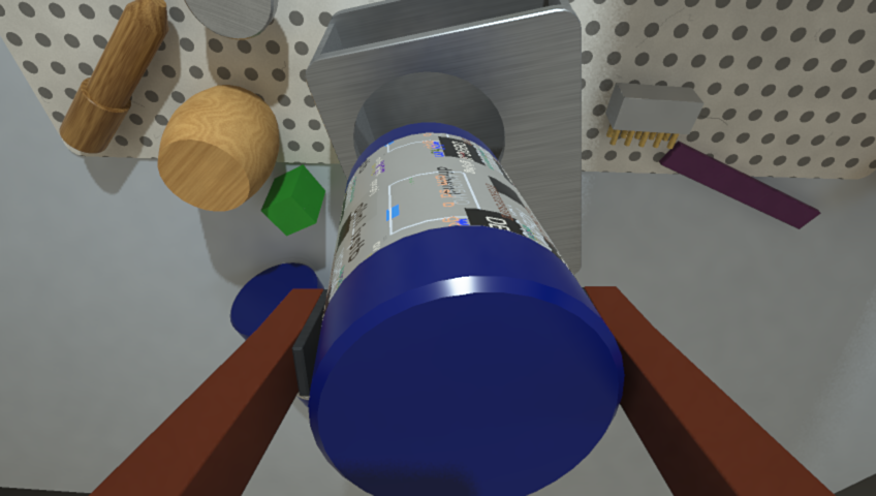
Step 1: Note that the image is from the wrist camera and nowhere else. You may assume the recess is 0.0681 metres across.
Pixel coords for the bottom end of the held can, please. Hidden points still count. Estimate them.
(426, 201)
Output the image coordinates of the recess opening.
(429, 145)
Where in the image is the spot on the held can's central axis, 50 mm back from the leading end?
(440, 266)
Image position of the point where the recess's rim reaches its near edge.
(432, 72)
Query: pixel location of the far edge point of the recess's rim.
(426, 204)
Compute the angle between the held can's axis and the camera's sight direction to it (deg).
23.6°
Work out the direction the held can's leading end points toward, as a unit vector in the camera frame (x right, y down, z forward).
[-0.10, -0.48, 0.87]
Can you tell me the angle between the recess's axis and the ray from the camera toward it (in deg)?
32.3°
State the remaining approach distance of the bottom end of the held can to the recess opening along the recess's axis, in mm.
37.5 mm
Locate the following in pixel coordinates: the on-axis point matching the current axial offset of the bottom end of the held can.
(426, 197)
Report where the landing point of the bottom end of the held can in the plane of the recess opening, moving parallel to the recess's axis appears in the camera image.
(429, 149)
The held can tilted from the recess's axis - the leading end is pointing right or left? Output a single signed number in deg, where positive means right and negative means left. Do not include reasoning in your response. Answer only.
-5.7
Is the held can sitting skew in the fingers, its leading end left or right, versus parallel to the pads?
left
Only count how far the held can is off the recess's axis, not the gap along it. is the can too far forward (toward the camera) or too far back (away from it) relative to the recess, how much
too far back, 2.1 mm
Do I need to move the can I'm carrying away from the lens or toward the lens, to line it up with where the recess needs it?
I need to move it toward the lens.
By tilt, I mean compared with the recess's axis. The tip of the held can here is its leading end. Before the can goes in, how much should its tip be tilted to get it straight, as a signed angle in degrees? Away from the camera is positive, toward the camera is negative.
-15.9°
